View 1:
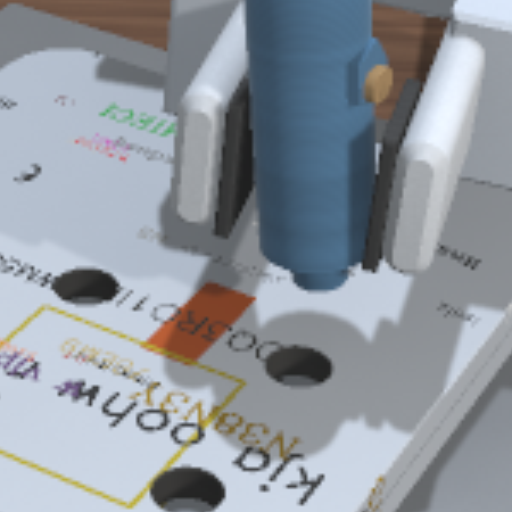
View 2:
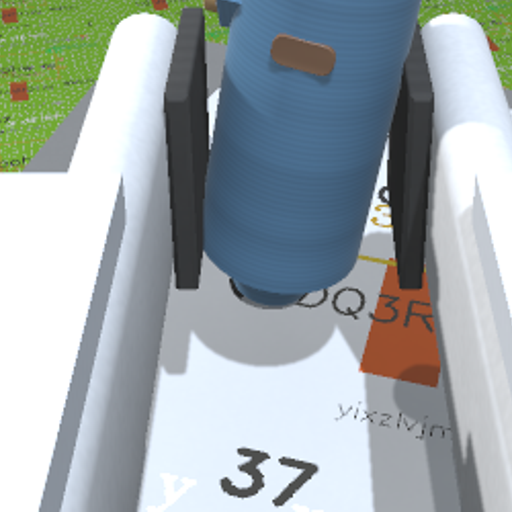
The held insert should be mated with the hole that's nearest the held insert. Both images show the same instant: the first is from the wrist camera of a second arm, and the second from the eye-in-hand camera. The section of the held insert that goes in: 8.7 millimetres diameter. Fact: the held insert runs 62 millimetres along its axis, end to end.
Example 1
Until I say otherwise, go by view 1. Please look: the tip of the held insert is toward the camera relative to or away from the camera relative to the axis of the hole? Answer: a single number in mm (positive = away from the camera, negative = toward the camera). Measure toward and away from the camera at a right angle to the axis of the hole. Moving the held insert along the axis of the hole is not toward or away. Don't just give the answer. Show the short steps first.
View 1: bottom at (320, 277), hole at (298, 366)
View 2: bottom at (270, 279), hole at (270, 281)
Let g be the gap along the axis, d the offset away from view 1's camera, and s the offset to the right in view 1
s ≈ 2.0 mm
In view 1 it looks 13.6 mm out along the axis: 0.79 g + 0.61 d = 13.6
In view 2 it looks 0.2 mm out along the axis: 0.76 g - 0.64 d - 0.12 s = 0.2
Solving: g = 9.3 mm, d = 10.3 mm
So: +10.3

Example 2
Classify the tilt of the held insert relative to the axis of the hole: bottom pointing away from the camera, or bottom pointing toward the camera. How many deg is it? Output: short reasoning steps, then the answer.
If it were straight, the held insert would be seen about 55° from end-on
It's seen about 58° from end-on
Its rear end leans 58 - 55 = 3° away from the camera, so its bottom points toward the camera
So: Toward, 3°
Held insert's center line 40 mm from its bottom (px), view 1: (309, 35)
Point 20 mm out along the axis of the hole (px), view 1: (308, 255)
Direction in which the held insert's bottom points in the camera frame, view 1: [0.06, 0.86, 0.51]
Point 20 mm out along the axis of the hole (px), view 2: (276, 146)
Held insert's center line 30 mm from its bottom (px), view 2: (316, 51)
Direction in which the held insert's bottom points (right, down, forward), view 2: [-0.17, 0.87, 0.47]
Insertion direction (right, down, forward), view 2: [-0.04, 0.89, 0.46]
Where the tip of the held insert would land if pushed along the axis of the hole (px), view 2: (267, 341)
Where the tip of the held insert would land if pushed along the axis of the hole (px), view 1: (315, 326)
